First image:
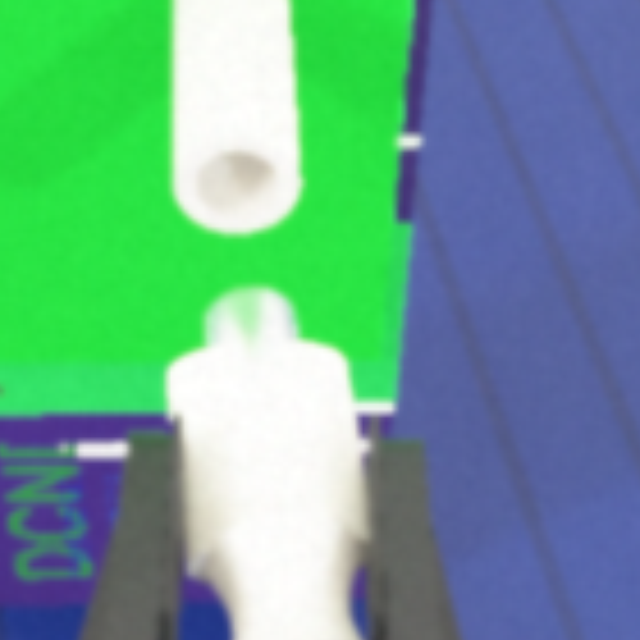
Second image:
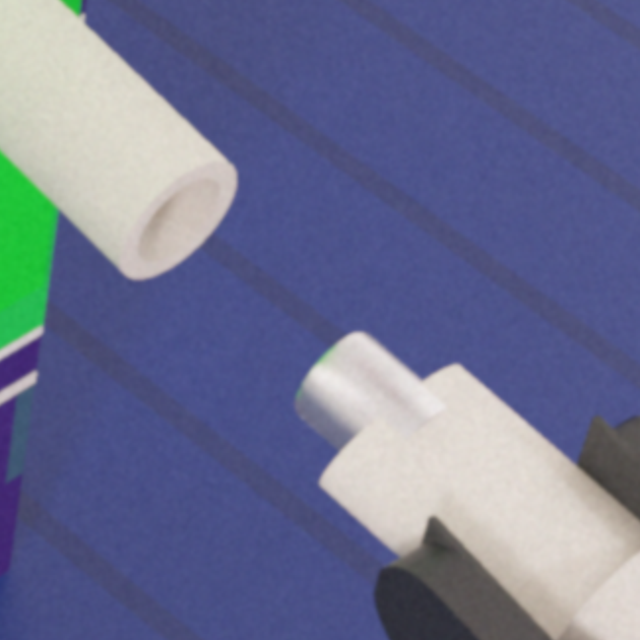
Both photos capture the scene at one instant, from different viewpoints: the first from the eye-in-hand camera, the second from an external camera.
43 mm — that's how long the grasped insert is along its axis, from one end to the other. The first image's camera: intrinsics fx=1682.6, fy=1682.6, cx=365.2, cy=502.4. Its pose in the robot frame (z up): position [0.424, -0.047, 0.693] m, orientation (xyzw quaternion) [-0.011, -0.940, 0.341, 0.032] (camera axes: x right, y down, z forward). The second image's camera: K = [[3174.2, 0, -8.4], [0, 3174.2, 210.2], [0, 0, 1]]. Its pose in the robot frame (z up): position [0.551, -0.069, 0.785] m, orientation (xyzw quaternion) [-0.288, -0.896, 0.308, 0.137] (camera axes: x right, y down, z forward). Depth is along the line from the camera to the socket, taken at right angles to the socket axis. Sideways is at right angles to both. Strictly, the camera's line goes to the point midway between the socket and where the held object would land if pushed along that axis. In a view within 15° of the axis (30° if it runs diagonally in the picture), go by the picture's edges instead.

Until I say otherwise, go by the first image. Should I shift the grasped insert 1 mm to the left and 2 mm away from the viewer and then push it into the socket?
Not yet. That move goes the wrong way. Tilt the grasped insert's back end 4 degrees to the left, pivoting on its leading end. Shift the grasped insert 1 mm to the left and 2 mm toward the viewer. Then slide it straight in.

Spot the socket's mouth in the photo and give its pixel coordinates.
(237, 184)

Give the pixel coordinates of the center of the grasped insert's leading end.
(249, 319)

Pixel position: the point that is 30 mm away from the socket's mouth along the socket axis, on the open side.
(243, 392)

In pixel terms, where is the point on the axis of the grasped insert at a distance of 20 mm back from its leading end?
(271, 476)

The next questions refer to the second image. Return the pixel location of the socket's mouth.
(178, 220)

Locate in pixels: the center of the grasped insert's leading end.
(330, 371)

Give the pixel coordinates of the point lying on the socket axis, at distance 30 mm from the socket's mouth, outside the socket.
(421, 458)

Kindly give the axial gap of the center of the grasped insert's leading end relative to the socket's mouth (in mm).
19 mm

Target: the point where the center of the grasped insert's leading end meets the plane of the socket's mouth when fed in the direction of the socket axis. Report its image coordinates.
(184, 228)

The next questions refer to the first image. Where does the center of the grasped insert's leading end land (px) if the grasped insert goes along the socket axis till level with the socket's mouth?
(245, 196)
